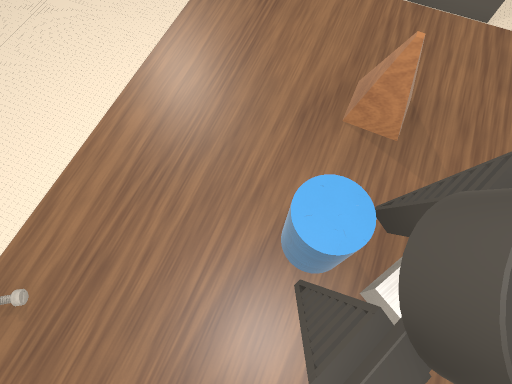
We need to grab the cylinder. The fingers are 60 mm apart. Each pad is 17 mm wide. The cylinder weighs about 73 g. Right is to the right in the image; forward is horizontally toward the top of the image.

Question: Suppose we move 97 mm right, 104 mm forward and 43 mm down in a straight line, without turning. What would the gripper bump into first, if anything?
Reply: The cylinder
